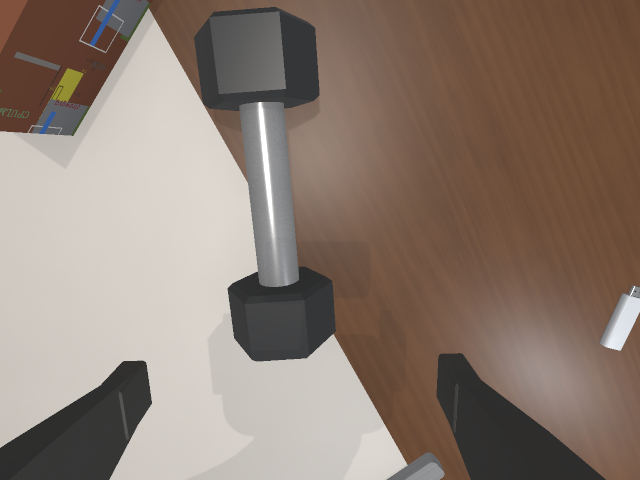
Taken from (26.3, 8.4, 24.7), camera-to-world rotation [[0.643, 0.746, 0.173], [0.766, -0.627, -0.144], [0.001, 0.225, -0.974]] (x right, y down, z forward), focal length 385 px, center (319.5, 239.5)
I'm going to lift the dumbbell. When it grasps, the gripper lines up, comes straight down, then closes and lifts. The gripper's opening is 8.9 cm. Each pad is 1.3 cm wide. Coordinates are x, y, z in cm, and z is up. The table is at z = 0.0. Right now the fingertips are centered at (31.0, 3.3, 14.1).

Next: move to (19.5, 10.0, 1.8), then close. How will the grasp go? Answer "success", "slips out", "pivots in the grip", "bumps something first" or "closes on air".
pivots in the grip

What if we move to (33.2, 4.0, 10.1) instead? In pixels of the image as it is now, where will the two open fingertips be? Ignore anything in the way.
(238, 352) and (451, 347)

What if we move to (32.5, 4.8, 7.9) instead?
(251, 309) and (441, 304)

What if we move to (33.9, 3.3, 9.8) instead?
(240, 369) and (446, 364)

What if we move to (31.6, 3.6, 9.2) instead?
(213, 321) and (417, 317)
